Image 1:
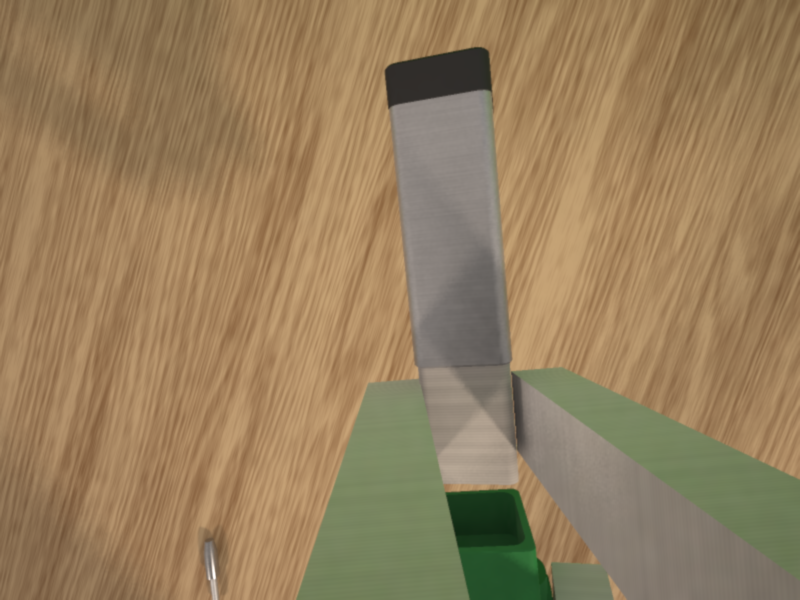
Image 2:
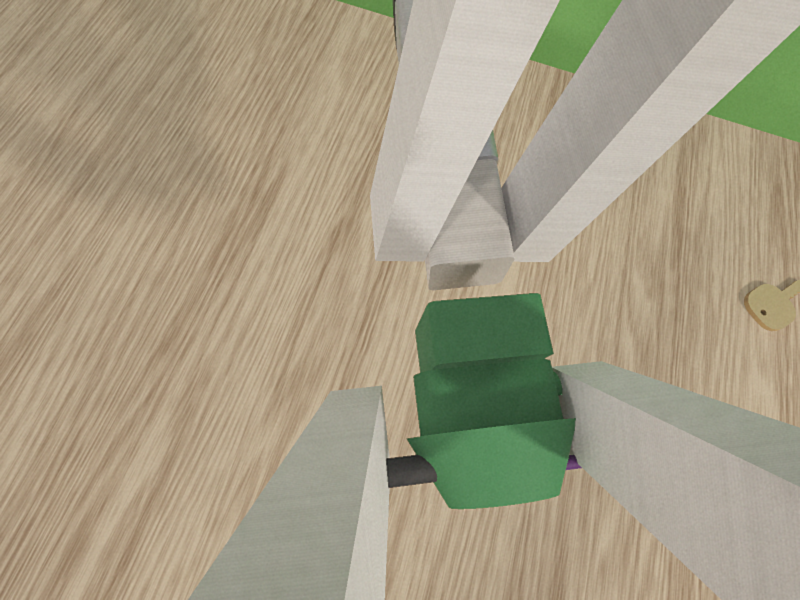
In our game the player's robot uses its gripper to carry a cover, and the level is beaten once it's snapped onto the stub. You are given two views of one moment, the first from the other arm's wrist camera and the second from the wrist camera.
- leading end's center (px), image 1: (472, 517)
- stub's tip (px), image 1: (474, 462)
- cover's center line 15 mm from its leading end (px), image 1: (478, 574)
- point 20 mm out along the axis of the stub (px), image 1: (481, 535)
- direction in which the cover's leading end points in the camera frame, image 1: [-0.11, -0.99, -0.07]
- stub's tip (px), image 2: (468, 275)
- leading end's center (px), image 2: (472, 313)
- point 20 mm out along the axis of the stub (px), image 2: (479, 348)
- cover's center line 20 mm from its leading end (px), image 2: (486, 394)
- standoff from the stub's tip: 12.0 mm
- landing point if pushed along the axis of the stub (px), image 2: (465, 269)
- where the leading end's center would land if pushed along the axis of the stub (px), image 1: (468, 472)
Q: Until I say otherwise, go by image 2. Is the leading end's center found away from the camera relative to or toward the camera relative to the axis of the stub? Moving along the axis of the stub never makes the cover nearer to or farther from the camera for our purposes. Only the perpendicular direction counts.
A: toward
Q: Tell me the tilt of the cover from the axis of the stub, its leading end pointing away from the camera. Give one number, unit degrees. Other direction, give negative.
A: +1.3
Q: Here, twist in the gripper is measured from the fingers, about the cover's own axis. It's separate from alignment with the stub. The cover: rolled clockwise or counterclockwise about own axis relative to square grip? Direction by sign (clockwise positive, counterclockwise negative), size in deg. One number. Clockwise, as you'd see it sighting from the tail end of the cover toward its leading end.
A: +6.8
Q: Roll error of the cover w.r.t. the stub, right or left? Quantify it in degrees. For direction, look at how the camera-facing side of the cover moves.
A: 6.9 deg right
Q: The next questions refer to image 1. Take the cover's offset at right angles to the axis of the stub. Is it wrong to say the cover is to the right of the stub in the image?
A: Yes
